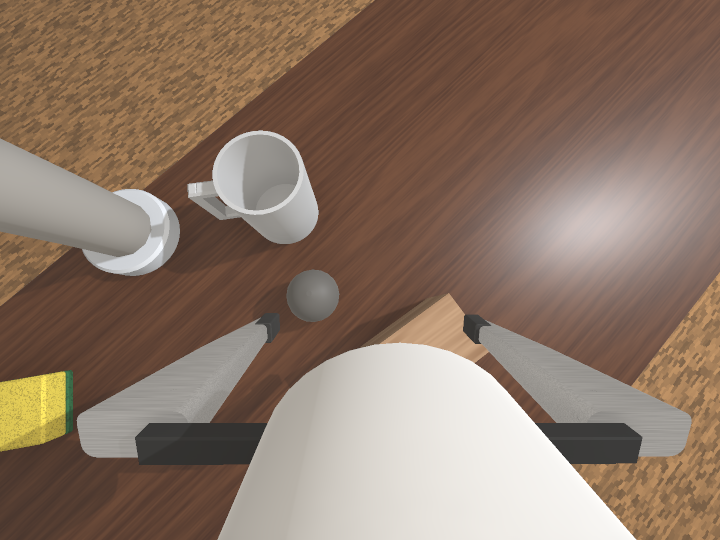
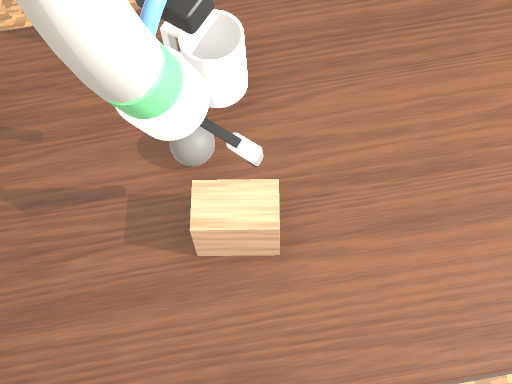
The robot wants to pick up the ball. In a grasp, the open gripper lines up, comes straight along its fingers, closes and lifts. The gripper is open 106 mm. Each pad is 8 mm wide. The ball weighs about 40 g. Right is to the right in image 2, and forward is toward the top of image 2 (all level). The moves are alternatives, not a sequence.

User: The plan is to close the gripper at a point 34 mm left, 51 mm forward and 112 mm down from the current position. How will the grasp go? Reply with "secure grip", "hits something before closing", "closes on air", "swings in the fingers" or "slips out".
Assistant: secure grip

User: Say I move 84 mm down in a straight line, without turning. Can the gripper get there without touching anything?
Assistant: No
